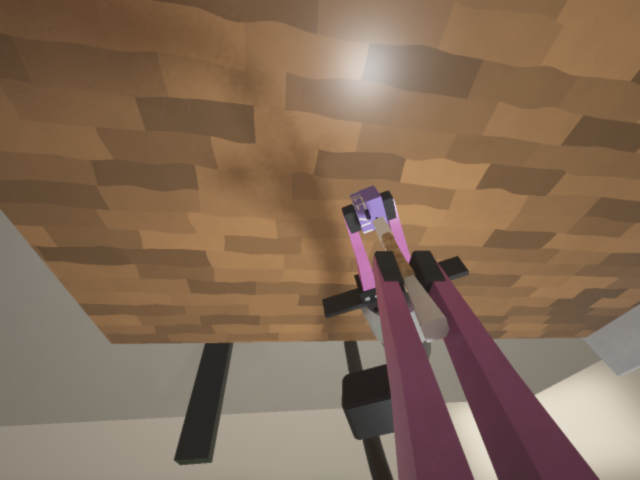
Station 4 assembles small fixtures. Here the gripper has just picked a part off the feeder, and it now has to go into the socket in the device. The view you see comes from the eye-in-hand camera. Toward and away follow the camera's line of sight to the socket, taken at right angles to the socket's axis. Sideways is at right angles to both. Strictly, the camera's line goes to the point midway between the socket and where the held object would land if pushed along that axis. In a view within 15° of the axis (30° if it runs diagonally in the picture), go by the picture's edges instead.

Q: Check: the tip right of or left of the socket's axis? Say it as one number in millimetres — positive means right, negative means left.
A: 3
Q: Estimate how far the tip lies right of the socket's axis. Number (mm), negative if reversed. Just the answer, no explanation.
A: 3
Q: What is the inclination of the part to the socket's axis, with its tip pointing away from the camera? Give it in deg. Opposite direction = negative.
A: -0.6
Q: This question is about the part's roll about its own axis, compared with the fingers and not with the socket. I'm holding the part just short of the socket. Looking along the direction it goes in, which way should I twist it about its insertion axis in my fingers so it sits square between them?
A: Clockwise
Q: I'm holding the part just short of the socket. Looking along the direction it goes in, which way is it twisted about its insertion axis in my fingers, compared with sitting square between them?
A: Counterclockwise
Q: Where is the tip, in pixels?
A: [377, 220]
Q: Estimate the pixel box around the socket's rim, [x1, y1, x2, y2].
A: [364, 209, 371, 220]
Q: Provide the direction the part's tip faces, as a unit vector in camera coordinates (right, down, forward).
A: [-0.06, -0.56, 0.82]
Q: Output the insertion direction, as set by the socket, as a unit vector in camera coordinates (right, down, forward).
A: [-0.06, -0.56, 0.83]
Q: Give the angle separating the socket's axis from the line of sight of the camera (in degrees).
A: 31.1°
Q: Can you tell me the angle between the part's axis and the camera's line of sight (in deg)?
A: 33.8°
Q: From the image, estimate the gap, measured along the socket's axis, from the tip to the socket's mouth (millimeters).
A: 9 mm
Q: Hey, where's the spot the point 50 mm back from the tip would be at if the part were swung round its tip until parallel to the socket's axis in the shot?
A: [414, 289]
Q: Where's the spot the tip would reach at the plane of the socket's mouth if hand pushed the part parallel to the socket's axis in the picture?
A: [373, 212]
